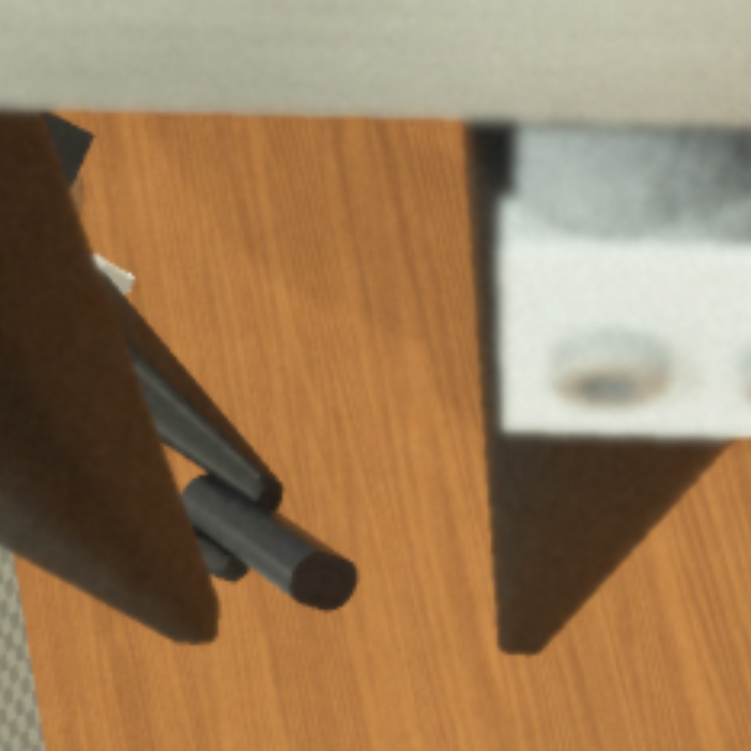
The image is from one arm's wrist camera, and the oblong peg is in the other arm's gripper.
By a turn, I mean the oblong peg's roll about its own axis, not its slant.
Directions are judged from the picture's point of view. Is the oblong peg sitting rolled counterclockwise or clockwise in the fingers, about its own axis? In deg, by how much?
0.0°
